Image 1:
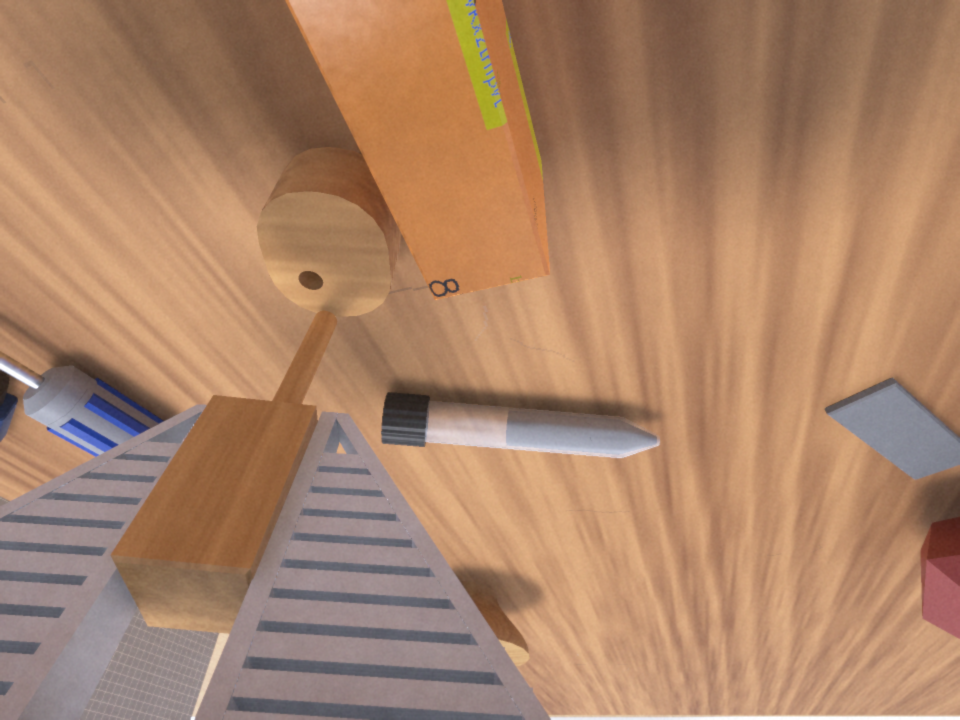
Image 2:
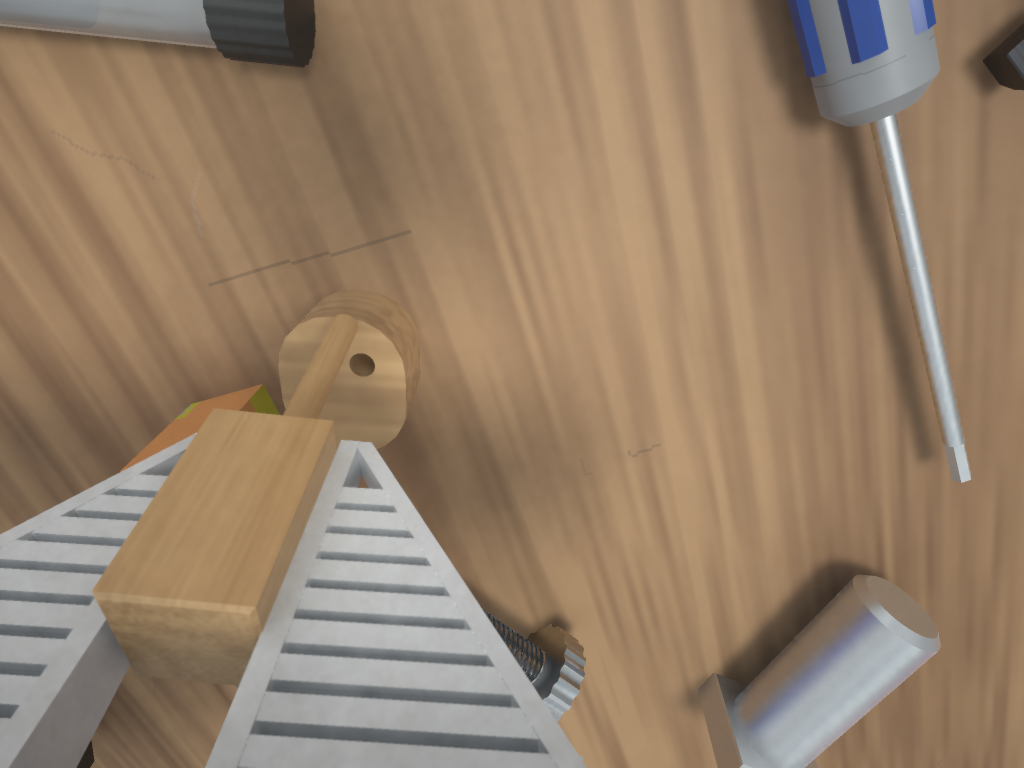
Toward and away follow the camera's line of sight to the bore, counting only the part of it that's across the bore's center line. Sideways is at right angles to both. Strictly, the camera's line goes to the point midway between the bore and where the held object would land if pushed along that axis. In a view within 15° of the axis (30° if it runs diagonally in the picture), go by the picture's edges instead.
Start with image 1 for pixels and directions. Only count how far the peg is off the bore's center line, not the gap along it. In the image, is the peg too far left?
No
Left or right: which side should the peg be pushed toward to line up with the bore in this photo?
left
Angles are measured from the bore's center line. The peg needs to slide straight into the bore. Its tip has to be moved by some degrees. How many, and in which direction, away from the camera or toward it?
10 degrees, toward the camera.
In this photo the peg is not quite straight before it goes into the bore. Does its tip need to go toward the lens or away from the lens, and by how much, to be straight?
Toward the lens, 10°
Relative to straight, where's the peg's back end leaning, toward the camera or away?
It's leaning toward the camera.
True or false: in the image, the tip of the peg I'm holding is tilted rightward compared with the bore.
True
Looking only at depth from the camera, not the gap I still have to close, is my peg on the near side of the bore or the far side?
It's on the far side.
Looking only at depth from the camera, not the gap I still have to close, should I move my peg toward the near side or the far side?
Toward the near side.
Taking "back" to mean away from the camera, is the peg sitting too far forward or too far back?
too far back
